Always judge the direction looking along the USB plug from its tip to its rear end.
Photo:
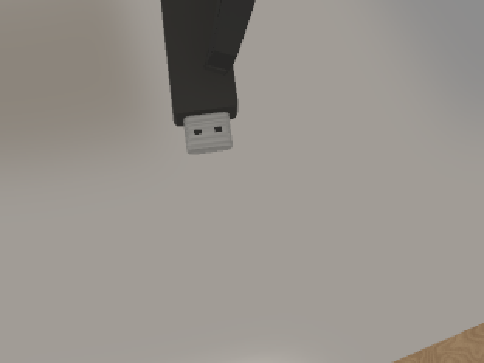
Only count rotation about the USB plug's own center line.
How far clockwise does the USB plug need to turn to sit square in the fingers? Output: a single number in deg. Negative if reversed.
17
